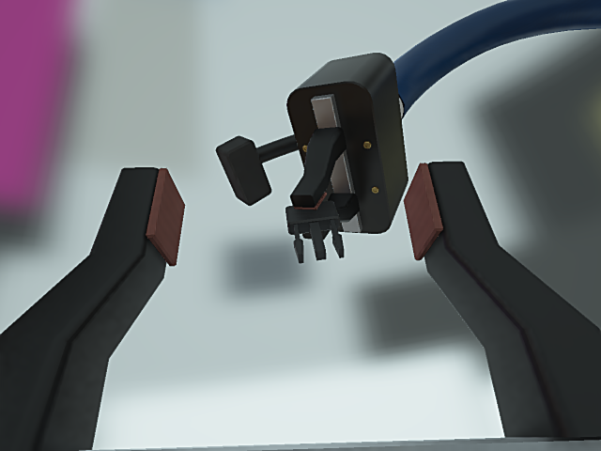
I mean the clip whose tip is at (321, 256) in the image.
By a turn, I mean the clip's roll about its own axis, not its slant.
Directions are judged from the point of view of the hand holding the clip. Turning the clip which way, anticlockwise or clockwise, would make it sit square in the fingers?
Clockwise
